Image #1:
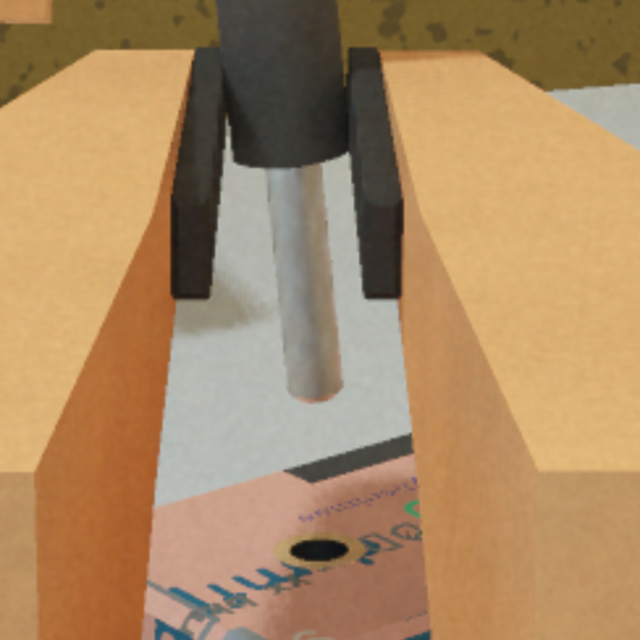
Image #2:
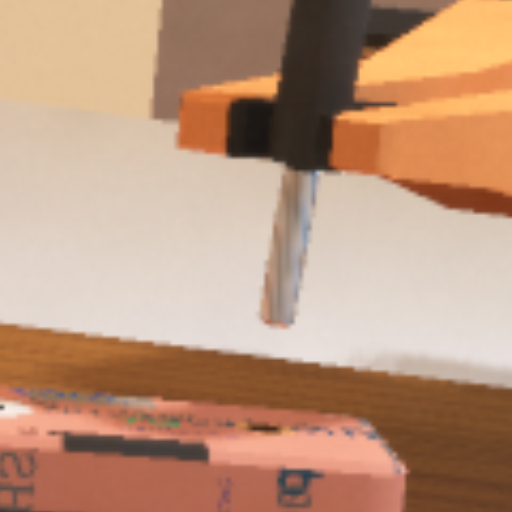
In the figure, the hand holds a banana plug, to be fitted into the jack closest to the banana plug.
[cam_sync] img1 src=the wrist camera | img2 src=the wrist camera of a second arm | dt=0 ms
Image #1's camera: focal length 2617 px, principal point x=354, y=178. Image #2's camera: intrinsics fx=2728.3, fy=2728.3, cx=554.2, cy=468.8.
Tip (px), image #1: x=316, y=396
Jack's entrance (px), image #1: x=319, y=550
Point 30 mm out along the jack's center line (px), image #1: x=311, y=149
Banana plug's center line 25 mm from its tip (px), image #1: x=281, y=55
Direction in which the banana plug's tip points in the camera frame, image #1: [0.09, 0.96, 0.25]
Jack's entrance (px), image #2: x=264, y=429
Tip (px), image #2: x=275, y=324
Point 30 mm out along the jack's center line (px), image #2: x=293, y=159
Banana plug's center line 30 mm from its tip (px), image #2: x=322, y=54
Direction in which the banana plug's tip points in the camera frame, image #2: [-0.19, 0.96, 0.21]
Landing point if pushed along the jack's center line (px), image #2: x=264, y=429
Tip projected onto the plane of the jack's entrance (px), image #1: x=319, y=550

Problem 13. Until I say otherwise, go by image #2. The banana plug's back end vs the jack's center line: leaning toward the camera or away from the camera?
Toward

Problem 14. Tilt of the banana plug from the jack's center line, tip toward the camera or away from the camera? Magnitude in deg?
Away, 2°

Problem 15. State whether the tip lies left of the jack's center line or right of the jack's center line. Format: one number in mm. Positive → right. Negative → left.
0.0

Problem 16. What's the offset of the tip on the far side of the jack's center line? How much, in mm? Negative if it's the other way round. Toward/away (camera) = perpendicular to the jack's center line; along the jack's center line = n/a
0.0

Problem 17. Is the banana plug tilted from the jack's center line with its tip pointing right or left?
Left

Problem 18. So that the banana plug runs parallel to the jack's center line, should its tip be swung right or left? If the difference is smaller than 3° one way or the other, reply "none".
Right
